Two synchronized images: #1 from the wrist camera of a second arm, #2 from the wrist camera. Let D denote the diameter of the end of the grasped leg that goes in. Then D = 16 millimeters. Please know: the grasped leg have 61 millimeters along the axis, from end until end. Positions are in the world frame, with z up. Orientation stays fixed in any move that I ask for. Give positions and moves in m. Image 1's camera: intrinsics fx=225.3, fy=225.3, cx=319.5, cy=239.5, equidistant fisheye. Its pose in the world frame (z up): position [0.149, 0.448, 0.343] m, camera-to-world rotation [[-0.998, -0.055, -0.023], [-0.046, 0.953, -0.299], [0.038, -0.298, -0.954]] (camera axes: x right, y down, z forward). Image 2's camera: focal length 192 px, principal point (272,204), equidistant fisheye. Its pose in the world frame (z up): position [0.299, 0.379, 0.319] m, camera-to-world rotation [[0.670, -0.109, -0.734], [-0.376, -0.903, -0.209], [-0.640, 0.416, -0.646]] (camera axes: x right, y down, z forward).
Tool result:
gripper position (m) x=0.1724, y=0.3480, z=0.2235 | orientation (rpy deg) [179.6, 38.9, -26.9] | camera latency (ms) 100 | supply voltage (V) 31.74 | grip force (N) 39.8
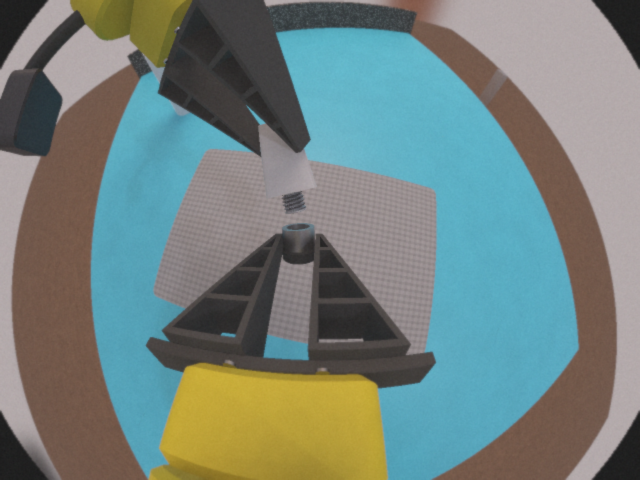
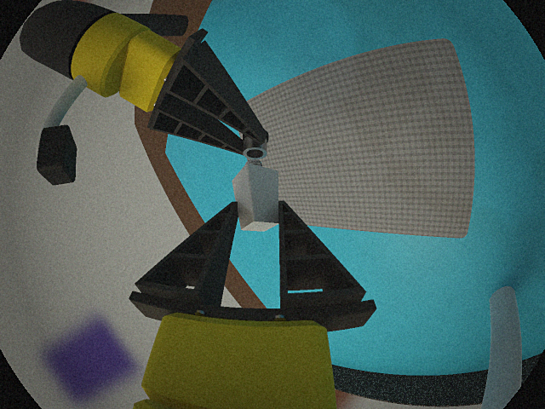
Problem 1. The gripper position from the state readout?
x=0.1724, y=0.3480, z=0.2235

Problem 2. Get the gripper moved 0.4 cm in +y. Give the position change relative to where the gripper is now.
x=0.0000, y=0.0040, z=0.0000

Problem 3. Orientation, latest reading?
[179.6, 38.9, -26.9]
